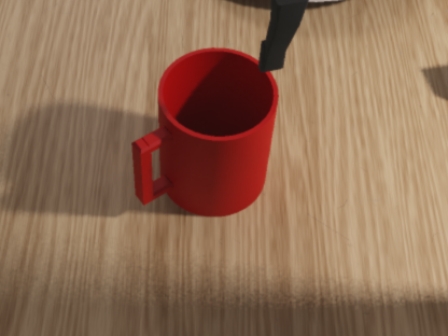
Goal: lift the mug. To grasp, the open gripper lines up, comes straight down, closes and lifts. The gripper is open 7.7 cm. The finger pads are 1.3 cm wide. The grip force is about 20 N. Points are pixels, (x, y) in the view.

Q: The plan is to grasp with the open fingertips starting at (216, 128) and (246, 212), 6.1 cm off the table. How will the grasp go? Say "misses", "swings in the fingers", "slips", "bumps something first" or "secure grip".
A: secure grip
